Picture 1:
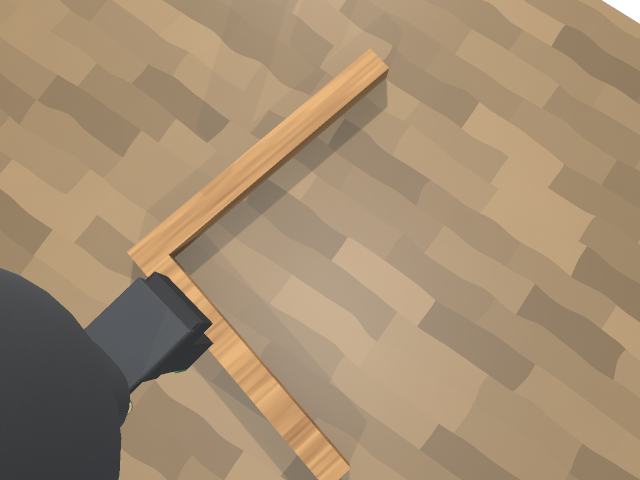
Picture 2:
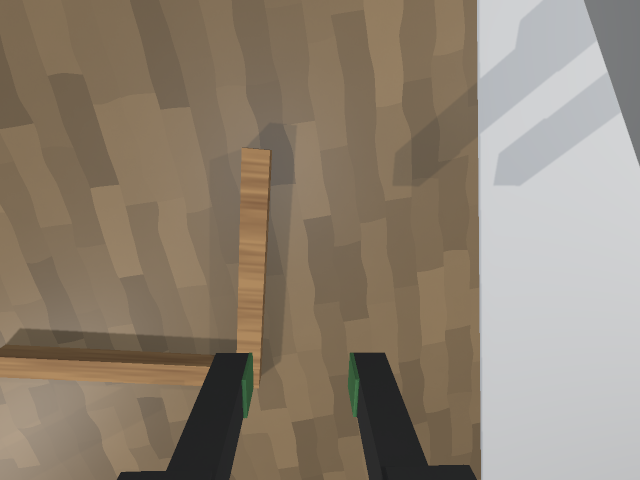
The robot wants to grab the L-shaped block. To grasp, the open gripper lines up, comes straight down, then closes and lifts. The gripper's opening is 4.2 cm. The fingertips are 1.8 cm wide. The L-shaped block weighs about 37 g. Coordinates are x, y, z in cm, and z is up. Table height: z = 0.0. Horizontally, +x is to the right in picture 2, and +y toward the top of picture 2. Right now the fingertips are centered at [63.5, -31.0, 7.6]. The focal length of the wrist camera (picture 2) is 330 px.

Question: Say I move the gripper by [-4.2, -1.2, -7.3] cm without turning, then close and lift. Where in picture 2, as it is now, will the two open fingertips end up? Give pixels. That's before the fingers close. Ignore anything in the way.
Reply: [206, 314] and [270, 314]

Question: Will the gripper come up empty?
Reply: No

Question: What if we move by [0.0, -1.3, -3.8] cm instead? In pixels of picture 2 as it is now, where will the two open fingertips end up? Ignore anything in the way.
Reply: [264, 344] and [339, 344]

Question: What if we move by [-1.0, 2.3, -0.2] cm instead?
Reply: [226, 320] and [325, 320]

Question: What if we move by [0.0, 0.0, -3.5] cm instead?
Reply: [262, 327] and [340, 327]
